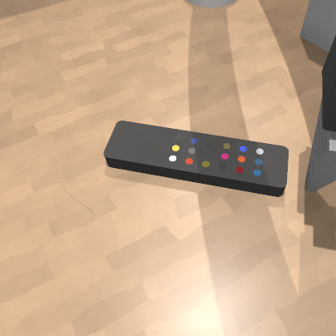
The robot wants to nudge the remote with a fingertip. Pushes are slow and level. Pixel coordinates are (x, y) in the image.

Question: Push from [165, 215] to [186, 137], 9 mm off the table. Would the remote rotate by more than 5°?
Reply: Yes
